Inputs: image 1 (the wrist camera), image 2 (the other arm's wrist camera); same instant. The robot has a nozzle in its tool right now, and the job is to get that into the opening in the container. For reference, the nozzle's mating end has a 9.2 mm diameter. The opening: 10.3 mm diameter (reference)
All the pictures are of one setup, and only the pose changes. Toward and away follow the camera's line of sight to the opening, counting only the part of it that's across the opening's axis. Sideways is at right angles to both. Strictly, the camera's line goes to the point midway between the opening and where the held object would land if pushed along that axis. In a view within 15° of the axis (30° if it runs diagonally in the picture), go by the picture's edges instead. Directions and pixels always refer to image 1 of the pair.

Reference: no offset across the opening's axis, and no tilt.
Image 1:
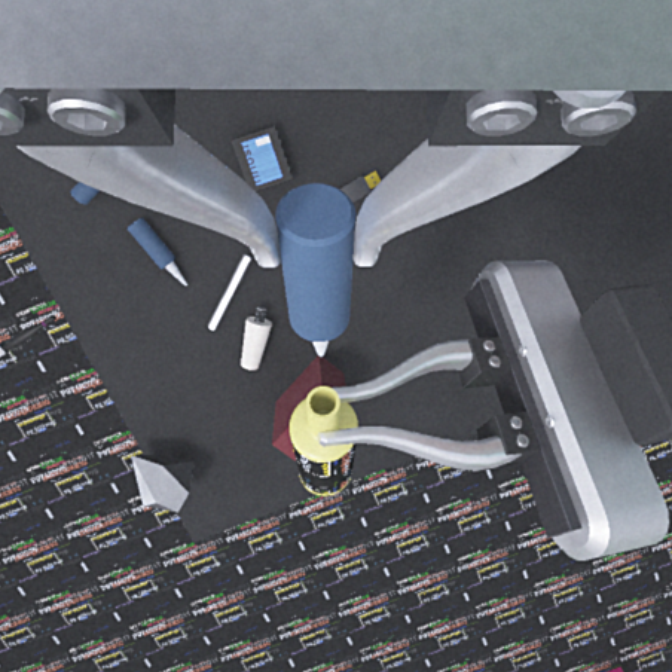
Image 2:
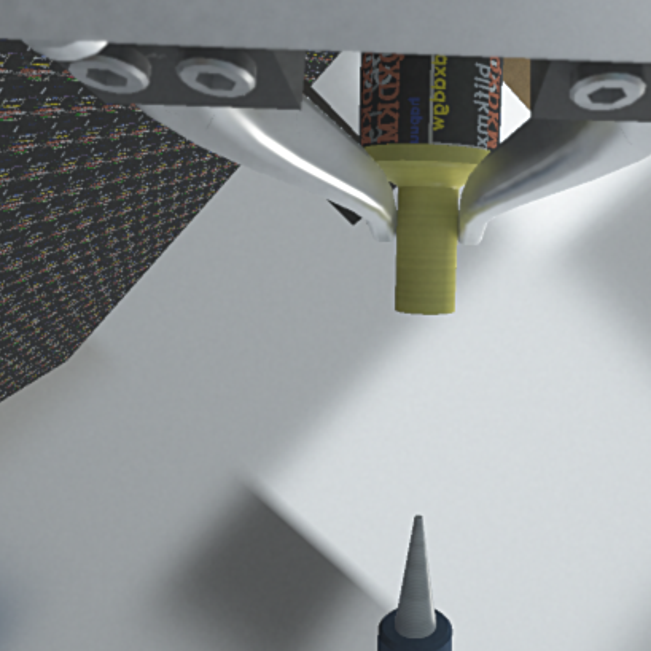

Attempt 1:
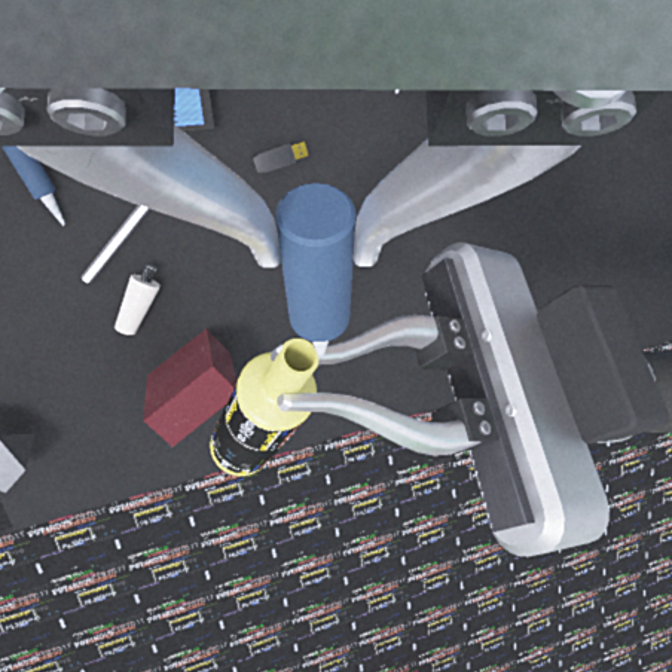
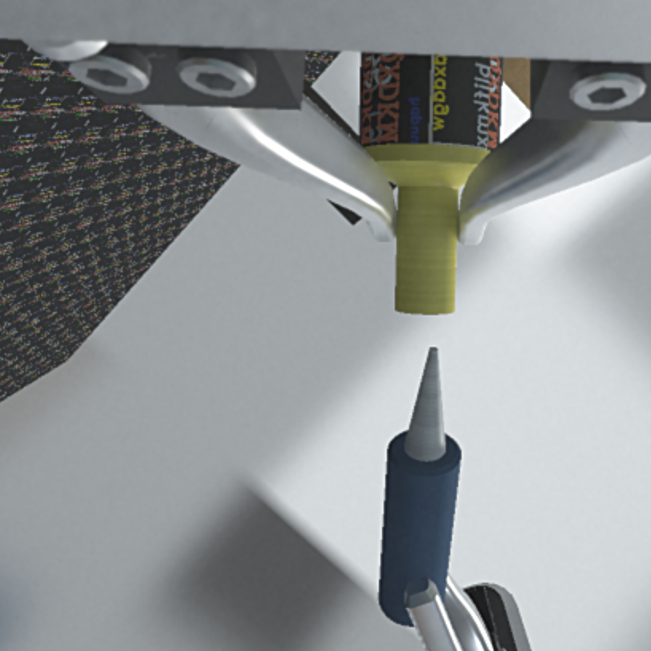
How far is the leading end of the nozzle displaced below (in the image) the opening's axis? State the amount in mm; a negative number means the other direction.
1

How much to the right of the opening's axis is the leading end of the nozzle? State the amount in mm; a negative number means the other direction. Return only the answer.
5

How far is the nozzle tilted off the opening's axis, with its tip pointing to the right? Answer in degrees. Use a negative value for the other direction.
18

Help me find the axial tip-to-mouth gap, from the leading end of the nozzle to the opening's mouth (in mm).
7 mm

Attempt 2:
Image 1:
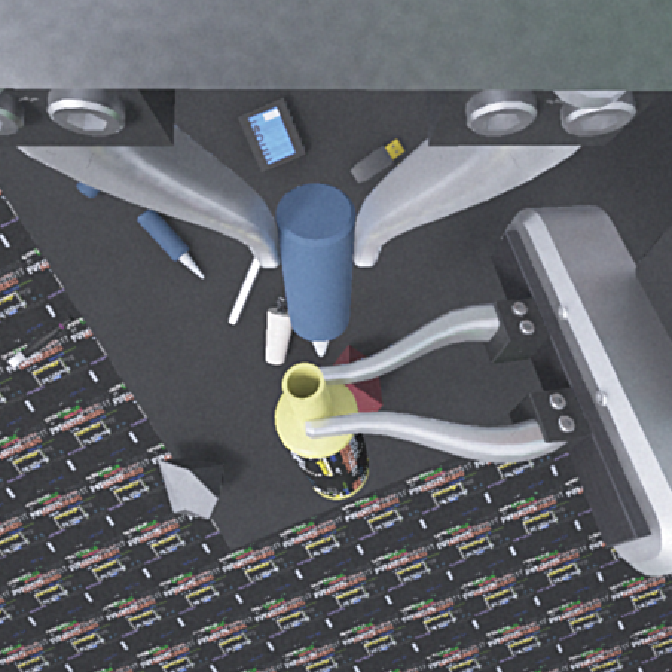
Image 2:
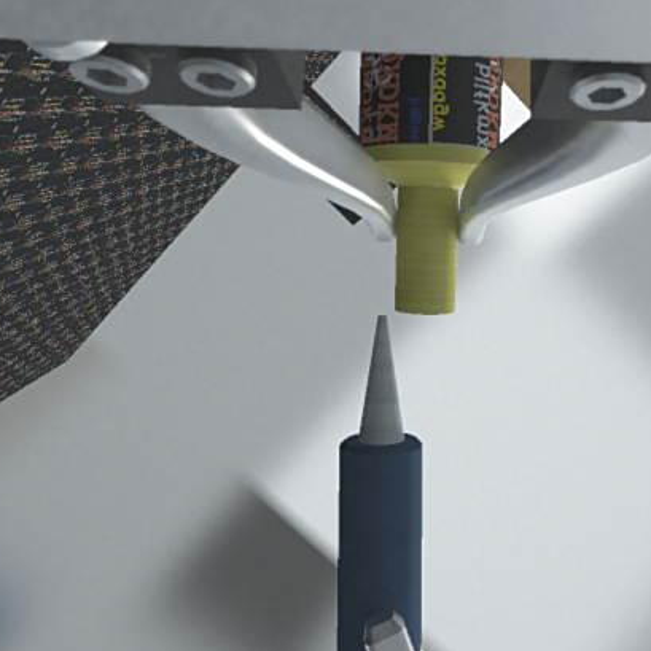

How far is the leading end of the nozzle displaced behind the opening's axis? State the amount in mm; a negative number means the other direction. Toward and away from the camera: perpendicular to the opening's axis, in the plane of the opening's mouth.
7

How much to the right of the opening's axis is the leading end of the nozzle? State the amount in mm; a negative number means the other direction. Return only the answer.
8

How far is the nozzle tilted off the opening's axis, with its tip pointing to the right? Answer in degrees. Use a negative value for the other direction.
-6

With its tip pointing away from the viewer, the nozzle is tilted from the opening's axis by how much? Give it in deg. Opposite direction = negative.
2

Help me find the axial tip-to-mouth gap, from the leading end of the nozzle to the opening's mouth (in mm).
0 mm

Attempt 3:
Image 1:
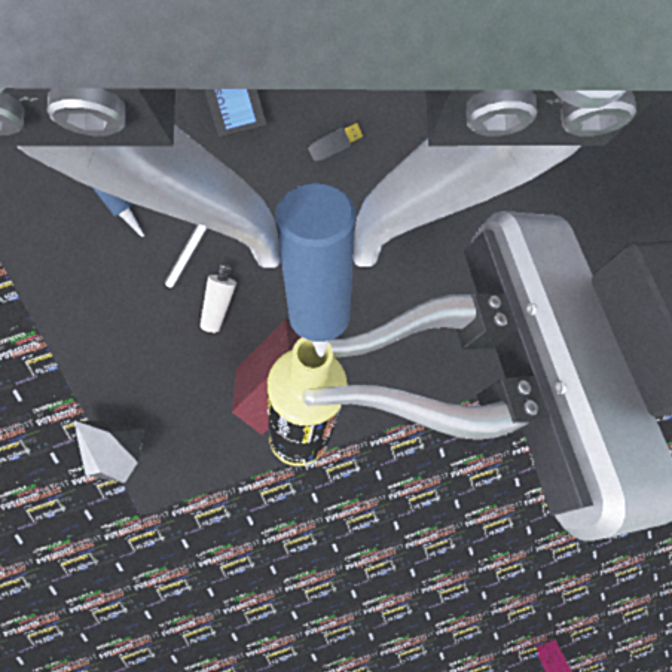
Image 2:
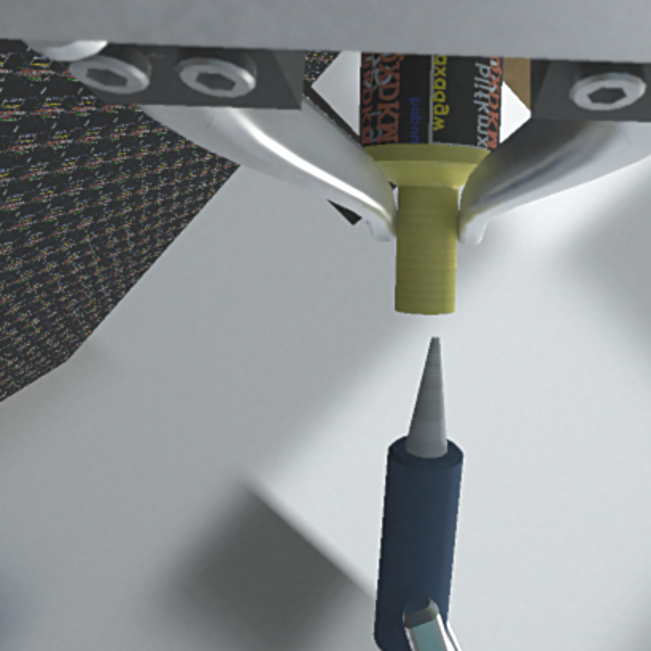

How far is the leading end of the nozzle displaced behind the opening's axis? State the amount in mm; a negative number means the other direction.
-2

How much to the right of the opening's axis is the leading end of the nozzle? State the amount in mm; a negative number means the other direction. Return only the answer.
3

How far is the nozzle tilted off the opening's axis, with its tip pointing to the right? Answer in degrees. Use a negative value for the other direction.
6

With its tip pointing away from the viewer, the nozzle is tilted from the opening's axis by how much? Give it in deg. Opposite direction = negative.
-1

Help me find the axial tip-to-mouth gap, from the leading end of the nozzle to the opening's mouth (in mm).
5 mm

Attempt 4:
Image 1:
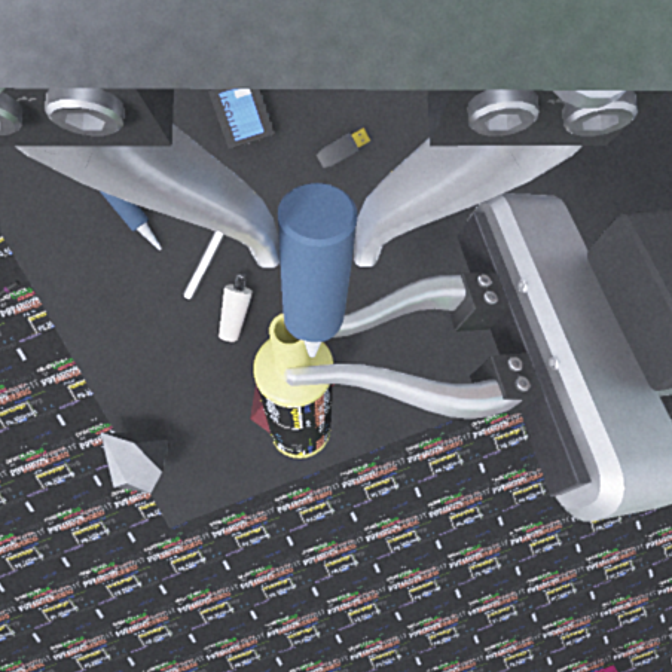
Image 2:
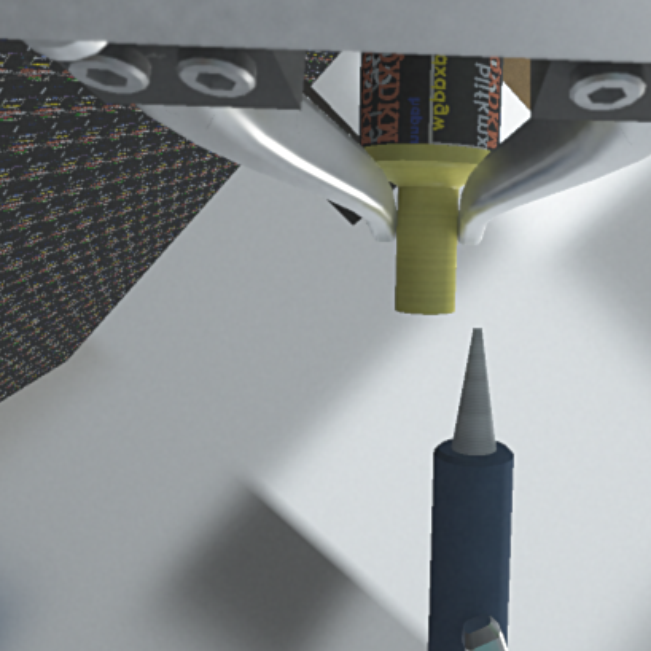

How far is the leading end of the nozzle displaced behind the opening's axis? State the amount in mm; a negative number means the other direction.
-10

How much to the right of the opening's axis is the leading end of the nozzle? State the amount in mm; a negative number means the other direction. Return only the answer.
7

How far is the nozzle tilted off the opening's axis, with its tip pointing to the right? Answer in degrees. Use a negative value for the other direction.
-2

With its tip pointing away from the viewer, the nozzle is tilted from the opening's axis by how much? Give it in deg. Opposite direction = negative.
0

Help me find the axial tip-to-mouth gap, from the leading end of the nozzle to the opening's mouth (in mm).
3 mm

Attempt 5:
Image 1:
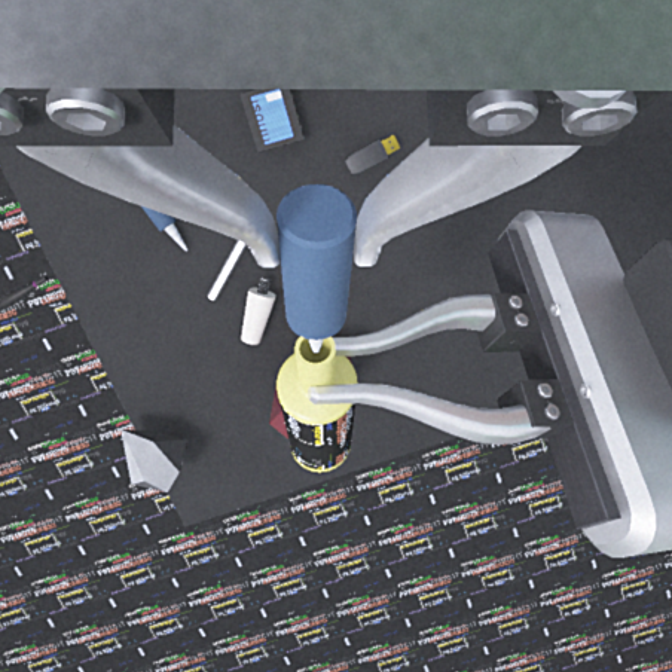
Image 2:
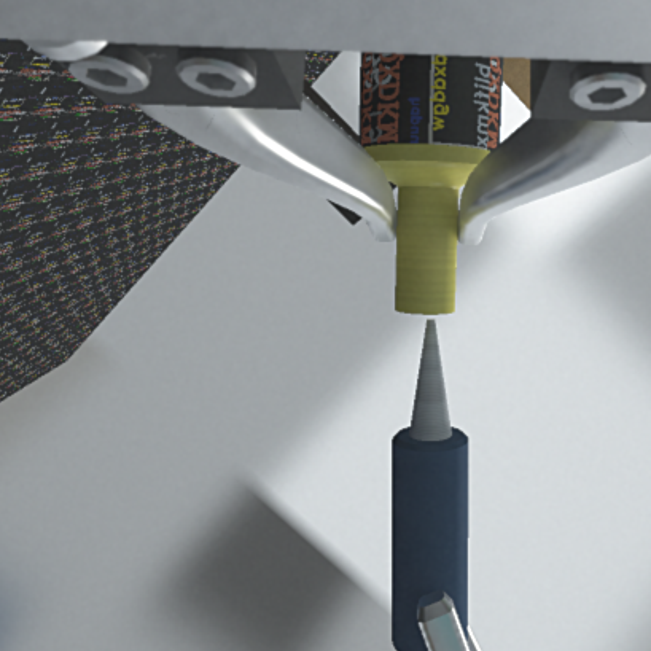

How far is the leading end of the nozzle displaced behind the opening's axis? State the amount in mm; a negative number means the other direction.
-1

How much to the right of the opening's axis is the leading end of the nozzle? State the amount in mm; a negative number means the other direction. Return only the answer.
0

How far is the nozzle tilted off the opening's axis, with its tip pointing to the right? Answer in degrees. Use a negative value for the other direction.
-1

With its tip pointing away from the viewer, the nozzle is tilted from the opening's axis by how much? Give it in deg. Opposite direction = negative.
1

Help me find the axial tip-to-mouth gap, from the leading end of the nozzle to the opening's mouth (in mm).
2 mm
